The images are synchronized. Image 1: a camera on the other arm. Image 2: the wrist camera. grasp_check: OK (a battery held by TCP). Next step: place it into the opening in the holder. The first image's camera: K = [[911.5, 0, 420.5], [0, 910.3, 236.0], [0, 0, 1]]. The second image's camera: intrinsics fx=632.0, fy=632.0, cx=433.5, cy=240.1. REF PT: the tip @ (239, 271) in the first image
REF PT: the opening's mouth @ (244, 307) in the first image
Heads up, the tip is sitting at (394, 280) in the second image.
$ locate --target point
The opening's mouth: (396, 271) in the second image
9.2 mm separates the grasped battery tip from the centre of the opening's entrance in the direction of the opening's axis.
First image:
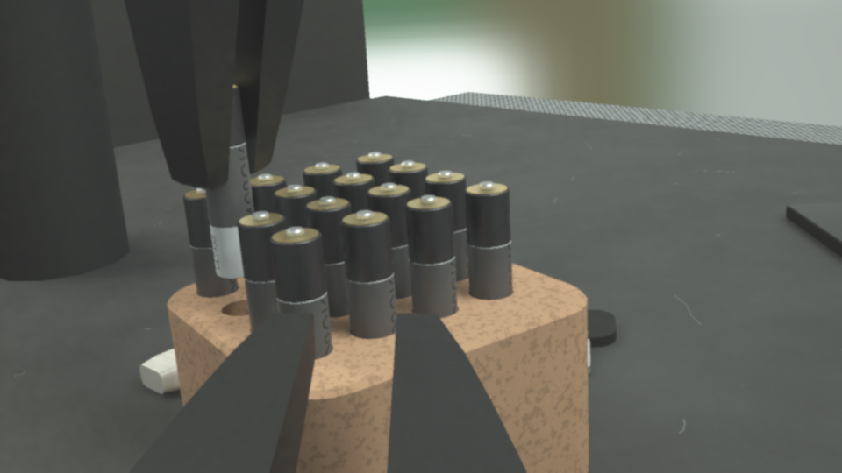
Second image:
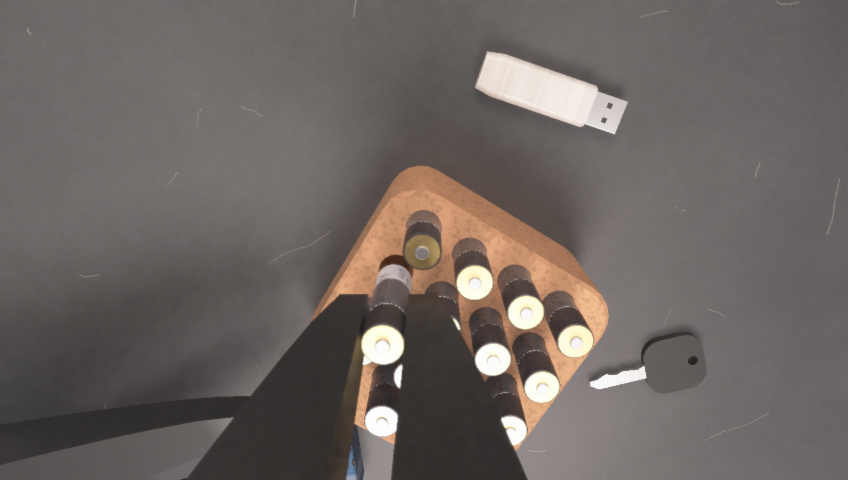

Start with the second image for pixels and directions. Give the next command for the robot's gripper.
It's lined up and straight, so slide it straight in.
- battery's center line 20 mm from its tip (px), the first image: (228, 191)
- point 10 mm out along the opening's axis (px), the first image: (239, 268)
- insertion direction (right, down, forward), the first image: [0.06, 0.95, 0.30]
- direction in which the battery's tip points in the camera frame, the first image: [0.06, 0.95, 0.30]
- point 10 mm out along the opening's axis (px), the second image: (394, 282)
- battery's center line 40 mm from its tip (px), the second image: (384, 337)
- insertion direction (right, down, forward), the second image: [0.00, -0.28, 0.96]
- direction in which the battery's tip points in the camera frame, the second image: [0.00, -0.28, 0.96]
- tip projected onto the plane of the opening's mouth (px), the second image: (396, 270)
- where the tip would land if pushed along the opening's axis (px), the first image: (243, 307)
